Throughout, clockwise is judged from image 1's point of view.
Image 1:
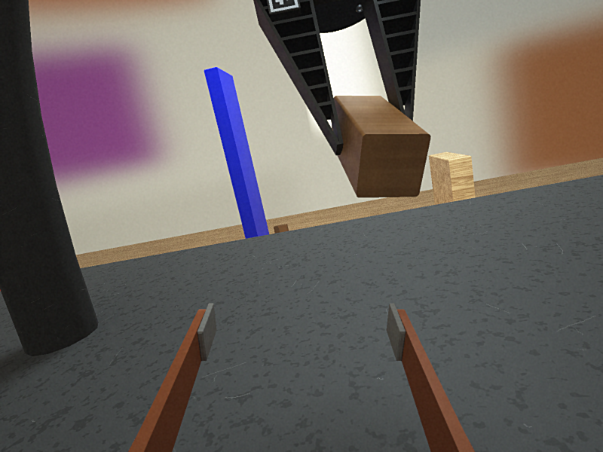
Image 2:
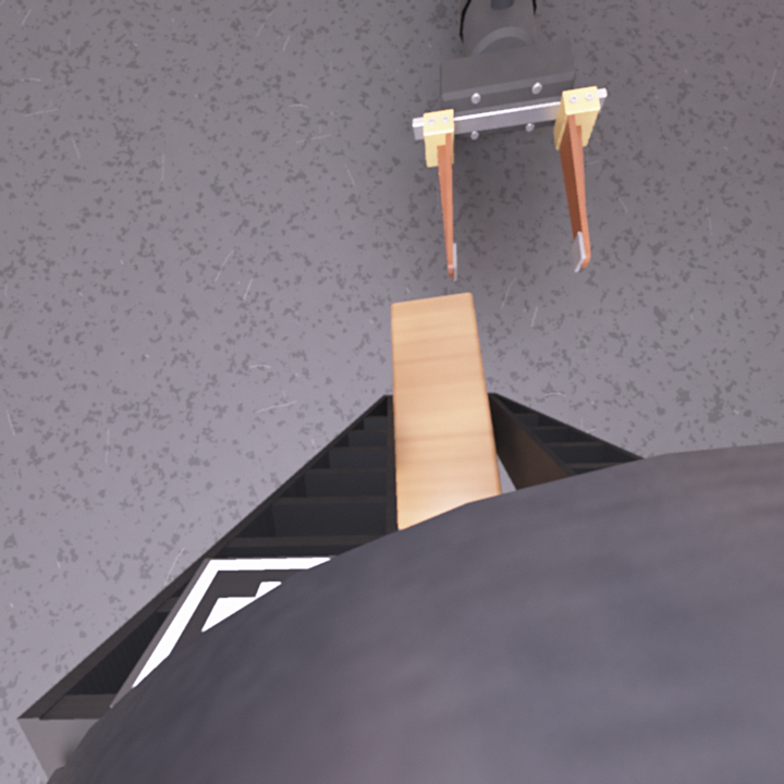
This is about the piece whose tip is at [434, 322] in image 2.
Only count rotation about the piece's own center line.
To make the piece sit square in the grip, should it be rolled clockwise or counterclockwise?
counterclockwise
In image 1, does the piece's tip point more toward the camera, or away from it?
toward
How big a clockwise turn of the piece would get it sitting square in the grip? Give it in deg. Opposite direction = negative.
-11
